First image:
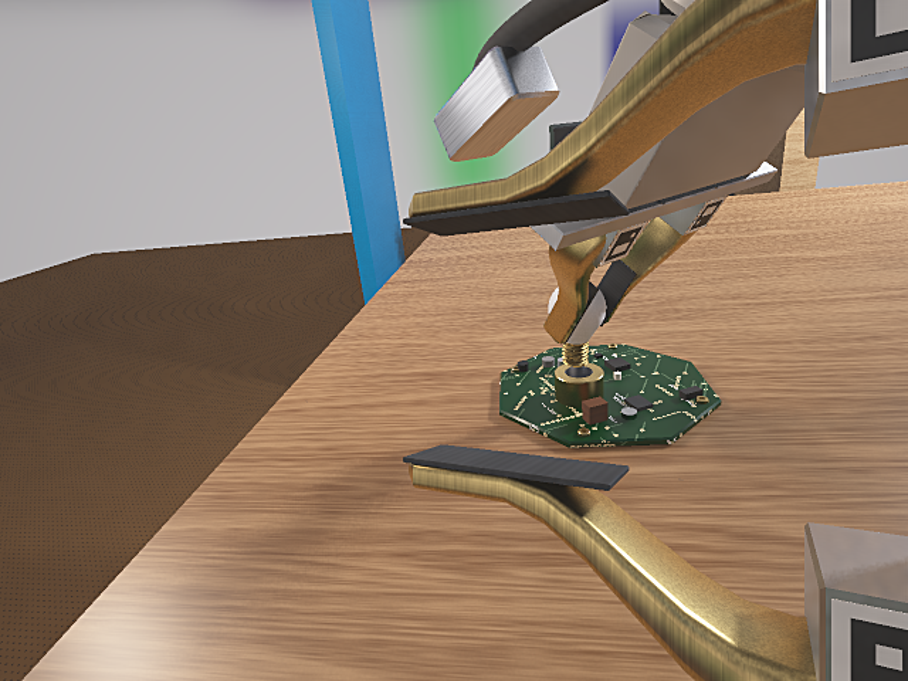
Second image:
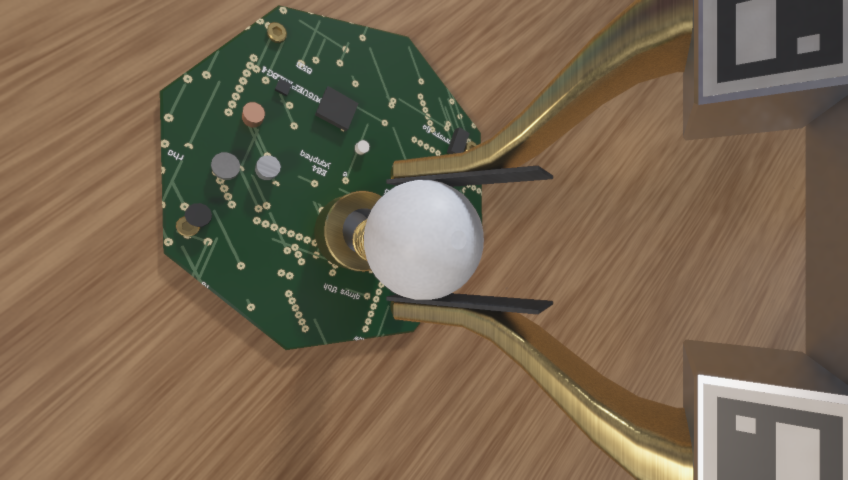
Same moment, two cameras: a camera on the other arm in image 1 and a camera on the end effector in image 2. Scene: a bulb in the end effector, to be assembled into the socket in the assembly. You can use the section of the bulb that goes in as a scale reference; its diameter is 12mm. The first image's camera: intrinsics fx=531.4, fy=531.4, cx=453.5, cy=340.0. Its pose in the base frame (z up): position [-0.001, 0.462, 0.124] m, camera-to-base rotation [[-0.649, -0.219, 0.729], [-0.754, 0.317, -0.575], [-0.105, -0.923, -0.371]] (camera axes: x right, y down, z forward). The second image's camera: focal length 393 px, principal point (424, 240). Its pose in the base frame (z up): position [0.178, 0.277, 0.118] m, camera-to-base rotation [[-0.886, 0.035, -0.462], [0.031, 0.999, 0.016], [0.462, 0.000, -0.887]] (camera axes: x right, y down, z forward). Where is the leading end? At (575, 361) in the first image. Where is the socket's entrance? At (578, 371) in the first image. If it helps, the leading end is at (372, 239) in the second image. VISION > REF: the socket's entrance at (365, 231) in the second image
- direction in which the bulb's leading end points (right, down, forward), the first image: [0.07, 0.91, 0.42]
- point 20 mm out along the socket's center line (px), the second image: (392, 229)
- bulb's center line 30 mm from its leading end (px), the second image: (431, 239)
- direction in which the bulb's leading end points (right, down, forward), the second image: [-0.52, 0.00, 0.86]
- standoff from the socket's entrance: 6.1 mm
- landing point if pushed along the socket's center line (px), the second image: (364, 239)
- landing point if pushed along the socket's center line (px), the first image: (575, 373)
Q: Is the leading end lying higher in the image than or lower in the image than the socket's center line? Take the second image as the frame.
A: lower
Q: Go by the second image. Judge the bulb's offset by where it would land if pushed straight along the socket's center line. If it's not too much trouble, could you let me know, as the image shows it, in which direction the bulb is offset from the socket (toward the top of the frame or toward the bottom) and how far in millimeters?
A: Toward the bottom of the frame, 2.5 mm
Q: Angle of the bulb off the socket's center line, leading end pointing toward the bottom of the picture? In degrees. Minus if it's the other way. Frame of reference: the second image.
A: 0
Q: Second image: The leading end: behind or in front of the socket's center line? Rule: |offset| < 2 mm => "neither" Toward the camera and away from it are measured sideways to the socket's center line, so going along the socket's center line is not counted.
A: neither
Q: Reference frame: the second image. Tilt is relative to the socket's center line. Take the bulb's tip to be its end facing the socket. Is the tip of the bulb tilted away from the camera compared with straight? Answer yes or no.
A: no
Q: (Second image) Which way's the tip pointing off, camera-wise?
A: Toward the camera.
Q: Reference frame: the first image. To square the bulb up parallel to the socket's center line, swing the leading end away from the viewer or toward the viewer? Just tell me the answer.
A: toward
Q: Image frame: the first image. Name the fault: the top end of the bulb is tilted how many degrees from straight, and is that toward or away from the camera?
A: 2 degrees toward the camera
